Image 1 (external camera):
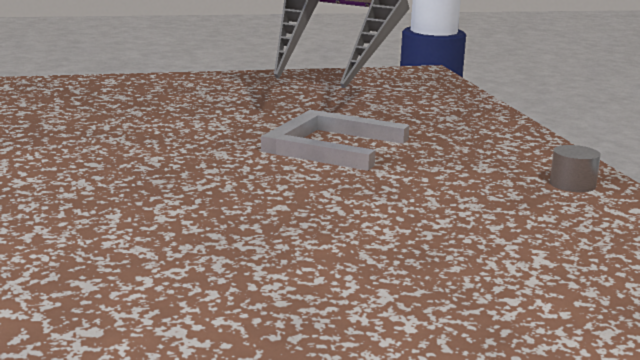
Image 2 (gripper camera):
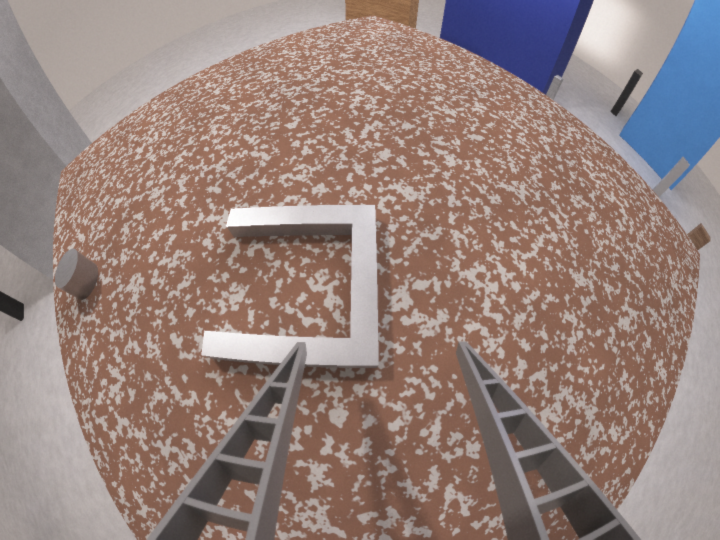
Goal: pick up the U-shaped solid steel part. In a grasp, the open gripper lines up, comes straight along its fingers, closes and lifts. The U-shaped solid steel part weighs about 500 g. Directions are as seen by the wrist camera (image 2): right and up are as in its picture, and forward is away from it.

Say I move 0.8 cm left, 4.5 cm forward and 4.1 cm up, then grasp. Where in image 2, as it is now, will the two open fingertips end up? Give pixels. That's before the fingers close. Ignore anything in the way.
[306, 259] and [421, 260]

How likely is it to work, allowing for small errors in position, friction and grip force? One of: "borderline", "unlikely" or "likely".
unlikely

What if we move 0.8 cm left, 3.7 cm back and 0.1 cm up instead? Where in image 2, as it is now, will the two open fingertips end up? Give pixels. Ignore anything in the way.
[261, 373] and [470, 373]

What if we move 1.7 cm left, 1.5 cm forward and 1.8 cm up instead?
[278, 303] and [416, 305]

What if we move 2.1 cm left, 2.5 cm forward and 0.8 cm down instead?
[276, 347] and [402, 350]

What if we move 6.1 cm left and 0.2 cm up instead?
[188, 335] and [321, 345]
